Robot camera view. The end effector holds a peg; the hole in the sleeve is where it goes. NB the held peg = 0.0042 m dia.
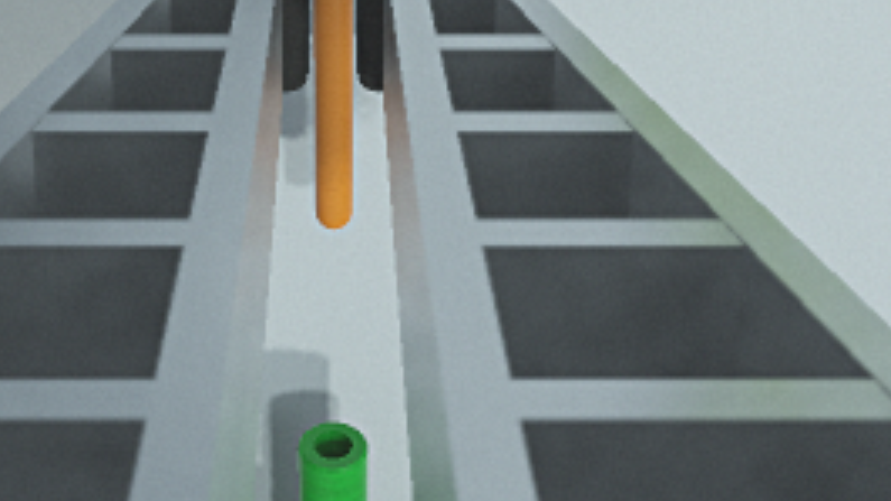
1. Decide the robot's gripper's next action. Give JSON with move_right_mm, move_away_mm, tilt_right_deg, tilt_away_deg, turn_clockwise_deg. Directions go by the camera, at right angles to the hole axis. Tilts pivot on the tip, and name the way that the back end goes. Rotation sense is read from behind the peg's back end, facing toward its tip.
{"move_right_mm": -0.1, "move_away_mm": -0.1, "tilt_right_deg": 0, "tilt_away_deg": 0, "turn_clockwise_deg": 0}
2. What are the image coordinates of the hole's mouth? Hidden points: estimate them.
[333, 444]
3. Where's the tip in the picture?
[334, 225]
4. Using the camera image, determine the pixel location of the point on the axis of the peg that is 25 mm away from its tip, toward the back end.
[333, 29]
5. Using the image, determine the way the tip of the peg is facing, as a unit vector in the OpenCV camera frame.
[0.00, 0.90, 0.44]
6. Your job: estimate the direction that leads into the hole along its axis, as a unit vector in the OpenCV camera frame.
[0.00, 0.90, 0.44]
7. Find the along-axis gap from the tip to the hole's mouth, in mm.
32 mm
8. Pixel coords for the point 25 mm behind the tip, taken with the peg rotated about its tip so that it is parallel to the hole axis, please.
[334, 29]
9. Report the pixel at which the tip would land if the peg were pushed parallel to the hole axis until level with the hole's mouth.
[333, 444]
